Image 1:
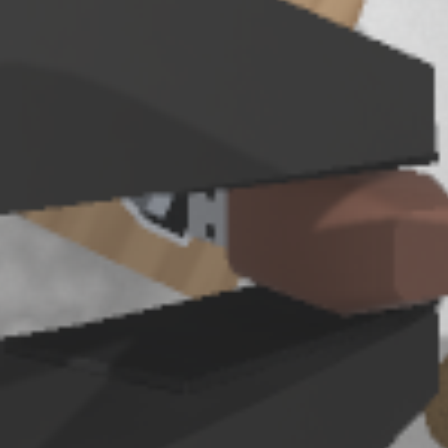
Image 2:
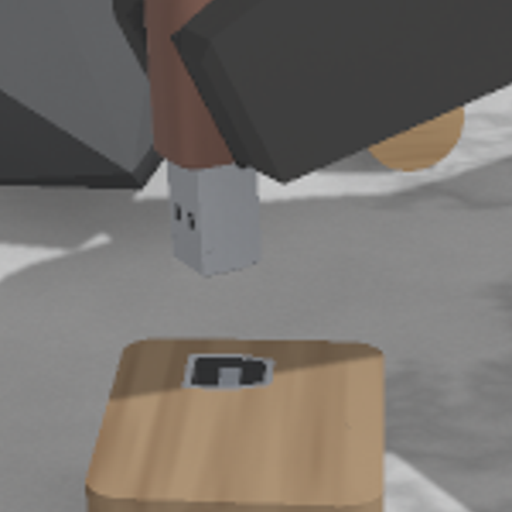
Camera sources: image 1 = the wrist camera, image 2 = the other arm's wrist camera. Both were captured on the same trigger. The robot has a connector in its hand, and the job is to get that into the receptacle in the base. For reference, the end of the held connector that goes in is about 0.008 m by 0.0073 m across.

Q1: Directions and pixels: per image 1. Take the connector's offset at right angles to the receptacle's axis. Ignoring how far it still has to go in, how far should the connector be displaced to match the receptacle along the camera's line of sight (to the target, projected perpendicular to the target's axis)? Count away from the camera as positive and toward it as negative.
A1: -0.9 mm
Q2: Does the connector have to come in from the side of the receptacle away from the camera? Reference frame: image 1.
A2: Yes
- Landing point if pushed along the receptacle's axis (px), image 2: (220, 370)
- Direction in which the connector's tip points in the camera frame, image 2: [0.10, 0.94, 0.33]
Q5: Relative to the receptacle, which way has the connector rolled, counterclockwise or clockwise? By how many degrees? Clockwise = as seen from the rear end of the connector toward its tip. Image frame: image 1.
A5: 28.3° counterclockwise
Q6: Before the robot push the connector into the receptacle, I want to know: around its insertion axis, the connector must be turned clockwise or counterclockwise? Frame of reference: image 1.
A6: Clockwise
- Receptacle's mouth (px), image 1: (169, 187)
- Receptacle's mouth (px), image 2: (229, 371)
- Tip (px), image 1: (220, 203)
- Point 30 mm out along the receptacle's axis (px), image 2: (227, 103)
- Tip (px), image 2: (219, 261)
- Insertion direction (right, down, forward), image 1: [-0.50, 0.01, 0.86]
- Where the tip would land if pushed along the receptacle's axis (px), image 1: (176, 193)
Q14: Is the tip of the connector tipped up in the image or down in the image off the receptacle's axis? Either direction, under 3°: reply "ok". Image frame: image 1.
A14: ok
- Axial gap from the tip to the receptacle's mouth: 12.5 mm
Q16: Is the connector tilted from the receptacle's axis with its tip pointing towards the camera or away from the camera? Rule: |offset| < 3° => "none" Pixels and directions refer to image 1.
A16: none
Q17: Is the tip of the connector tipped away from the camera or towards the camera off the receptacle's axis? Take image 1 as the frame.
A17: Towards
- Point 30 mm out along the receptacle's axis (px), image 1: (294, 213)
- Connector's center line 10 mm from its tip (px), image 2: (214, 171)
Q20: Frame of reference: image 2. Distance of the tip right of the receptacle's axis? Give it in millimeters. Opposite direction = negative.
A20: -1.0
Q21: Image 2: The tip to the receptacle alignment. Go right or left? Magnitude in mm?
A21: 1.0 mm right
